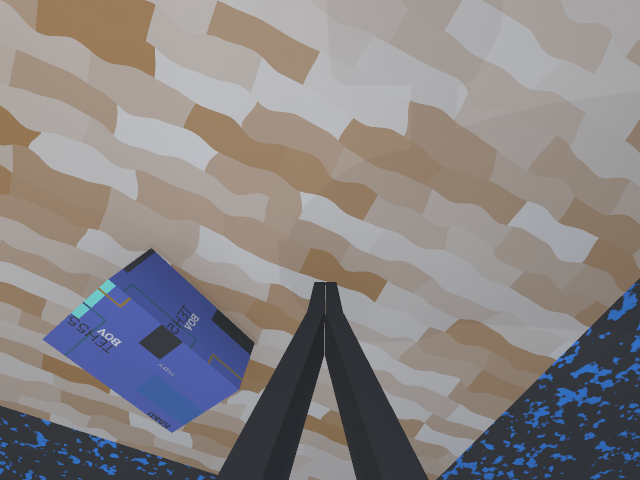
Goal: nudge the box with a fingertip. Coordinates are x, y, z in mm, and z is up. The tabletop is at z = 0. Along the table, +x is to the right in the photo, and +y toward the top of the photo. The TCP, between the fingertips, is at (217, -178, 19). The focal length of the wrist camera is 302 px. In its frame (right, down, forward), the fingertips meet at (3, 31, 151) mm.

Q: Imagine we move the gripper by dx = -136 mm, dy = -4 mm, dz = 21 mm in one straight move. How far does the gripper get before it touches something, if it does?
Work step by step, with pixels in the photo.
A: Path of the gripper's tip: (325, 302) to (22, 333)
Height above the table: 19 mm to 40 mm
After 61 mm, a finger hits the box at (184, 343).
Answer: About 61 mm

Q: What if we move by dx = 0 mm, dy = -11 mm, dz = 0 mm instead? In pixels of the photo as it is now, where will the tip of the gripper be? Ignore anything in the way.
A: (325, 321)

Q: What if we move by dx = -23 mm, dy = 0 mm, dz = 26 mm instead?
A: (270, 336)

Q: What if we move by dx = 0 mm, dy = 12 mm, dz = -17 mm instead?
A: (325, 265)

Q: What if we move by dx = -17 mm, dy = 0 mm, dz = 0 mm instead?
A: (292, 302)

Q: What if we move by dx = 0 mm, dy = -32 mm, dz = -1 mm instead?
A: (324, 352)
